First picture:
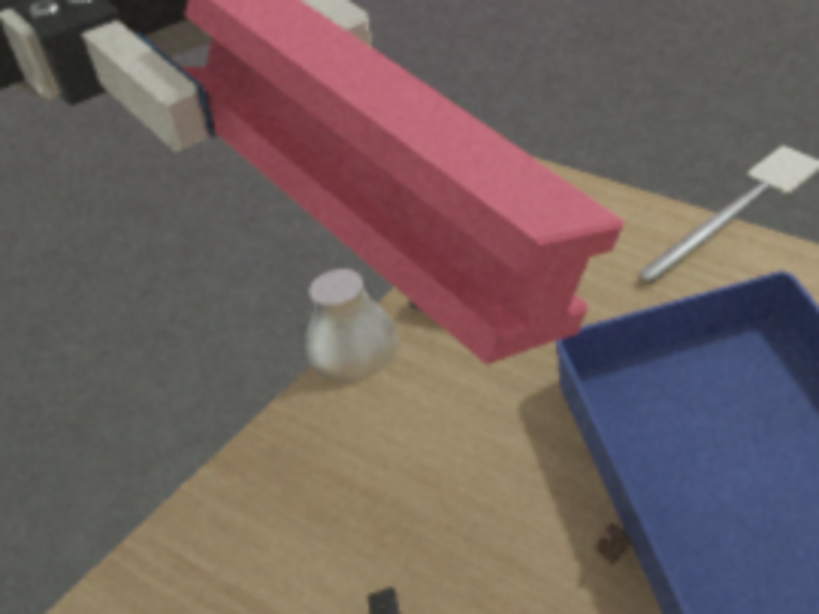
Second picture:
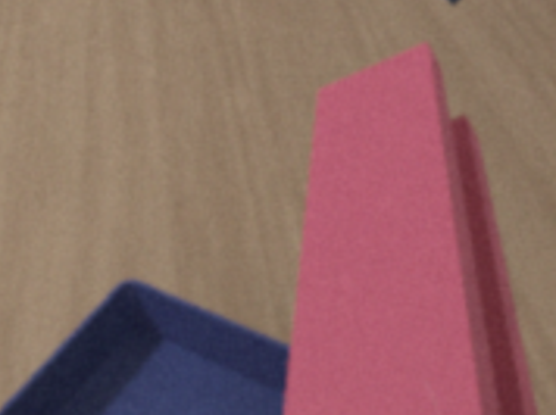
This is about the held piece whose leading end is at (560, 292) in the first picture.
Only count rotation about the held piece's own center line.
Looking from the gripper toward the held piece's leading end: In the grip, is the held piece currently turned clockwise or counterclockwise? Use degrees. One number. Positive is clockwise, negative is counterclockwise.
-25

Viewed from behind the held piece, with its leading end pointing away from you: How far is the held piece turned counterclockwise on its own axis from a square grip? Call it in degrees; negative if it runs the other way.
25
